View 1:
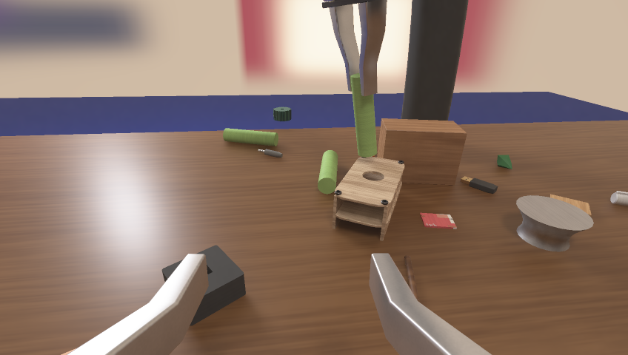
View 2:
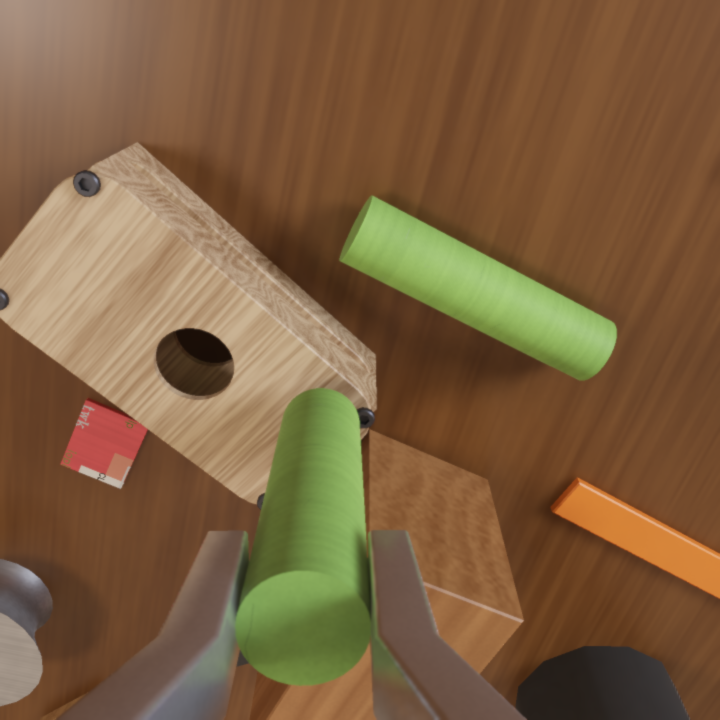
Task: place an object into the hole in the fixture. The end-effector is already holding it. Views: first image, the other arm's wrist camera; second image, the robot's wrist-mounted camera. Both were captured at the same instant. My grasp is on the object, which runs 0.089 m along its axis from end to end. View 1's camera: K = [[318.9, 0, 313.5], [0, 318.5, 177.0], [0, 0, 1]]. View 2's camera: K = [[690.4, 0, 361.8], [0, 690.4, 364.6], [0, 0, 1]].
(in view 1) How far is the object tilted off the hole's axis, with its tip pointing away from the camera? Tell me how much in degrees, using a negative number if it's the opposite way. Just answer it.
+4
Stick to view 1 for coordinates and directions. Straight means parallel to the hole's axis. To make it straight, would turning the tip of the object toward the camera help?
Yes
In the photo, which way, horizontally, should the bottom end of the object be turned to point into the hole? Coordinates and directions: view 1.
Left
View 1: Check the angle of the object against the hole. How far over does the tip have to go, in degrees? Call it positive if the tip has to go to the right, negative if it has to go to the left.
-9°
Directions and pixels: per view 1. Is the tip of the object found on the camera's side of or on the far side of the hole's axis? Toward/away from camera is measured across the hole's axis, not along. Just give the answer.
far side
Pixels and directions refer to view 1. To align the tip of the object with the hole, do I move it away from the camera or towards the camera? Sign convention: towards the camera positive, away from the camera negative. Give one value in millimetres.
+38
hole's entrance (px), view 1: (373,175)
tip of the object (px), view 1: (367,153)
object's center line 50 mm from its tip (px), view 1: (364,111)
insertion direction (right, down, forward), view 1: [-0.02, 0.89, 0.45]
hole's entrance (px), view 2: (194,364)
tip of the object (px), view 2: (320,424)
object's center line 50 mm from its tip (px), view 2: (313,511)
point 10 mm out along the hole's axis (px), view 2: (185,381)
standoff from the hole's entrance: 10 mm
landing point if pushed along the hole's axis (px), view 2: (322,406)
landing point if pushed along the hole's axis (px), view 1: (366,160)
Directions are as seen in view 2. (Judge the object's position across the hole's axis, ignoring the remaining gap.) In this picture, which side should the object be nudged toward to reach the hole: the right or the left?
It should be nudged toward the left.
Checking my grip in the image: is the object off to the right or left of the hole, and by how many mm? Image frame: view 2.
Right, 39 mm
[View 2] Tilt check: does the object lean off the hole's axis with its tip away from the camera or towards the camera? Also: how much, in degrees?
away, 10 degrees
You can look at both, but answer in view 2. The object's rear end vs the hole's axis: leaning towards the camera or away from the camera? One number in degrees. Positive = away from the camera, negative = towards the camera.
-10
